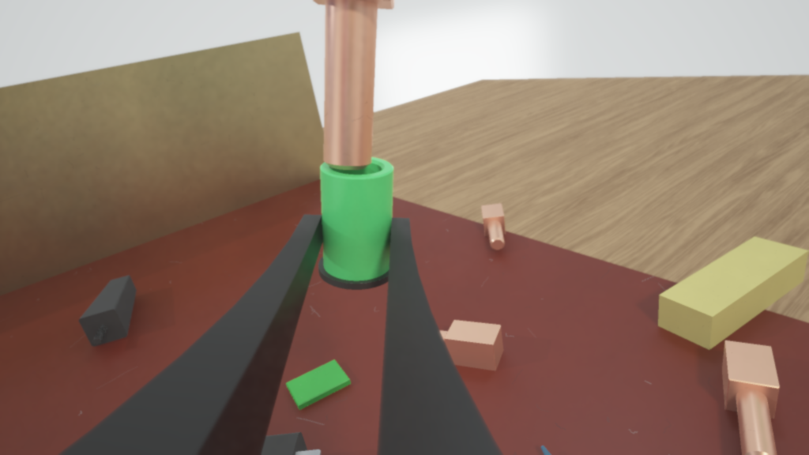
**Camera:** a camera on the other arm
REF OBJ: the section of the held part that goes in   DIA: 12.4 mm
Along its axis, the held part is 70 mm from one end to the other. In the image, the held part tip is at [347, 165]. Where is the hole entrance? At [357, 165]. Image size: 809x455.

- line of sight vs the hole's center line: 72°
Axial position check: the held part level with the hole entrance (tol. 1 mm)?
yes
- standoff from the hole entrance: 0.7 mm
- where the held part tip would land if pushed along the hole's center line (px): [347, 168]
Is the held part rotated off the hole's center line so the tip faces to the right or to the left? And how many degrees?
2° left
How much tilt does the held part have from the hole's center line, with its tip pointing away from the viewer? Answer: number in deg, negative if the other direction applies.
-6
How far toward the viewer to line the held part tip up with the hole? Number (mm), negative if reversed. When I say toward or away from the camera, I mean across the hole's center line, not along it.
-2.2
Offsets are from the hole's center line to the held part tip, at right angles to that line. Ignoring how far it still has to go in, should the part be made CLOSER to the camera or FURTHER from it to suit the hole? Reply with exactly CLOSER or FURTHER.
FURTHER
